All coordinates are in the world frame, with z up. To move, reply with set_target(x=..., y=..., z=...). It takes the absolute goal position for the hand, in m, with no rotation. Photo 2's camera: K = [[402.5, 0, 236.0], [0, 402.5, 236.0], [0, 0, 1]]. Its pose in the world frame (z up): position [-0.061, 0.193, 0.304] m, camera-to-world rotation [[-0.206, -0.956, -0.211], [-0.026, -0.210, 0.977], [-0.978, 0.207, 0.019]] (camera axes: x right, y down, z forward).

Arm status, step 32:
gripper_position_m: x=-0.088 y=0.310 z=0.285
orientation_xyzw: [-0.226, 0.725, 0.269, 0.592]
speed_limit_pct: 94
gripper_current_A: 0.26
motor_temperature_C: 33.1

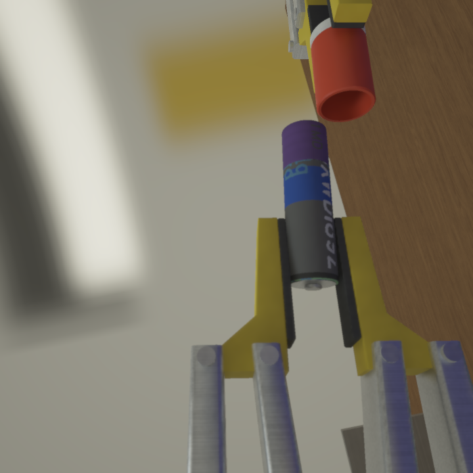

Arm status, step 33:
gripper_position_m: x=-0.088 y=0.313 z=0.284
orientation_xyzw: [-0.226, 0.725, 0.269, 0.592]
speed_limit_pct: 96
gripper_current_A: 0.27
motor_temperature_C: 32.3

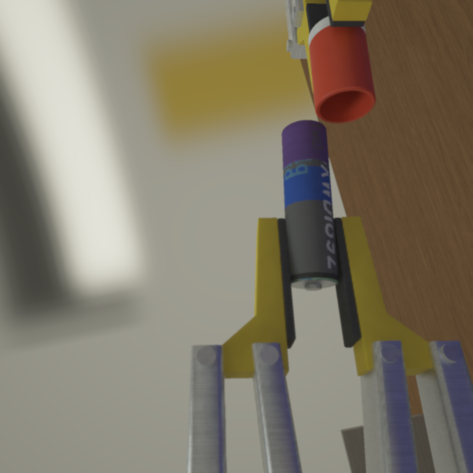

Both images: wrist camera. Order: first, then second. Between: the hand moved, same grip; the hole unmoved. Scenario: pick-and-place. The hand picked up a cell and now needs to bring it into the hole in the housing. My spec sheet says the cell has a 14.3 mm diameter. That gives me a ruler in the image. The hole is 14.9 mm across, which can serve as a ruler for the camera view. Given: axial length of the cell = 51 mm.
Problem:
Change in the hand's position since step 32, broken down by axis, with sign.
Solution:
x=0.000 y=0.003 z=-0.001
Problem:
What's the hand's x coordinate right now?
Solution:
-0.088 m
